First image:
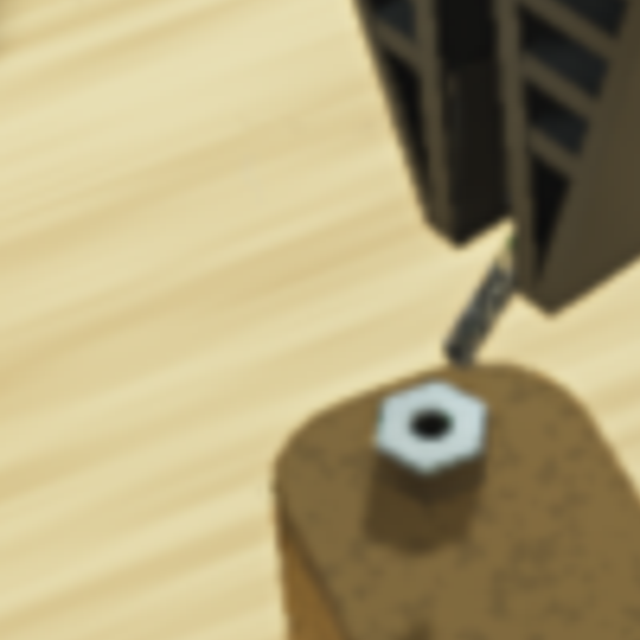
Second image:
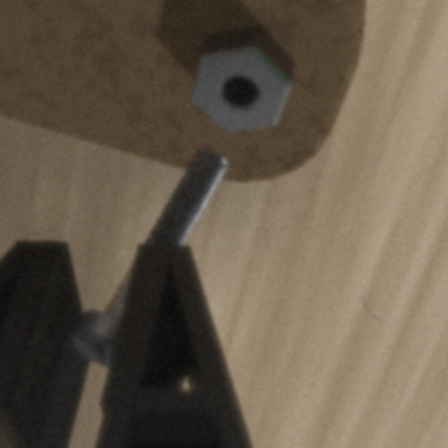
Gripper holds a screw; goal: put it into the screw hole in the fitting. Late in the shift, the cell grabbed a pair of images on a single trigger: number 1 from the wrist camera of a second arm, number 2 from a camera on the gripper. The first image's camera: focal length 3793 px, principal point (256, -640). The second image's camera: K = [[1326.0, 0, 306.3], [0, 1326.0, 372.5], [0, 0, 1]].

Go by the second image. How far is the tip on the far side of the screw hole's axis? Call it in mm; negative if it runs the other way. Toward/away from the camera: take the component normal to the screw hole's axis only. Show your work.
The second image: tip at (212, 158), screw hole at (239, 93)
The first image: tip at (456, 353), screw hole at (431, 424)
Let g be the gap along the axis, d the offset away from the second image's camera, and s the offset to the right in the second image
s ≈ -1.2 mm
In the second image it looks 5.9 mm out along the axis: 0.56 g + 0.83 d + 0.01 s = 5.9
In the first image it looks 2.4 mm across the axis (right is positive): 0.9 d - 0.43 s = 2.4
Solving: g = 7.5 mm, d = 2.1 mm
Final answer: 2.1
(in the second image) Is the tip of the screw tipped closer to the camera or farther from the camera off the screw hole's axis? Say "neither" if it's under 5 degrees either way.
Closer
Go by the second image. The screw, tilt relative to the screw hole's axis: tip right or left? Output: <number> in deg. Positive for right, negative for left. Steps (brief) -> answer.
Tip at (212, 158)
20 mm back along its center line: (107, 342)
If it were straight, that would be at (180, 312)
The difference has a component of 68.9 px left
At about 12.74 px/mm, that's 68.9 / 12.74 = 5.4 mm
Its back end leans asin(5.4 / 20) = 16° that way, so its tip points right
Final answer: 16
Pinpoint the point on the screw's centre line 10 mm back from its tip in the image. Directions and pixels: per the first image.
(507, 272)
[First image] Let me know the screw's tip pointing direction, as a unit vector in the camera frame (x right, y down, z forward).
[-0.36, 0.76, 0.54]
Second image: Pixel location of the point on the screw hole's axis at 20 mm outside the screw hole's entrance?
(212, 233)
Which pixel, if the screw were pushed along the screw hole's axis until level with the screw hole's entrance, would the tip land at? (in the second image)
(222, 109)
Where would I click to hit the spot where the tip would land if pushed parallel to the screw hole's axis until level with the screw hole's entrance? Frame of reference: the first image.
(461, 424)
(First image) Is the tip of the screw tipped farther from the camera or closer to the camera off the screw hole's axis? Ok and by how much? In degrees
Farther, 6 degrees
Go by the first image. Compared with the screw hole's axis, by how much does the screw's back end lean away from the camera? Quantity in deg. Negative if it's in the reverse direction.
-6
